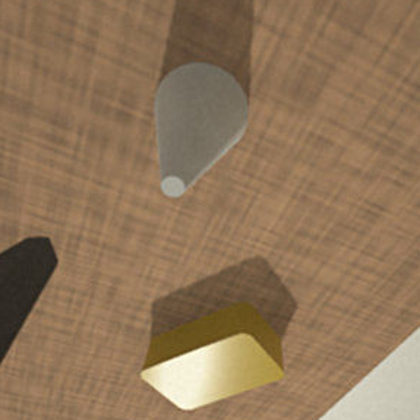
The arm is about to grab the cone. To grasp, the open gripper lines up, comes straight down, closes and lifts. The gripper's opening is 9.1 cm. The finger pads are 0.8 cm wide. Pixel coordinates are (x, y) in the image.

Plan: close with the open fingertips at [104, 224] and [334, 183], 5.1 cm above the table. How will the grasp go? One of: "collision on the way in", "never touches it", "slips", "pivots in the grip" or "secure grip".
never touches it
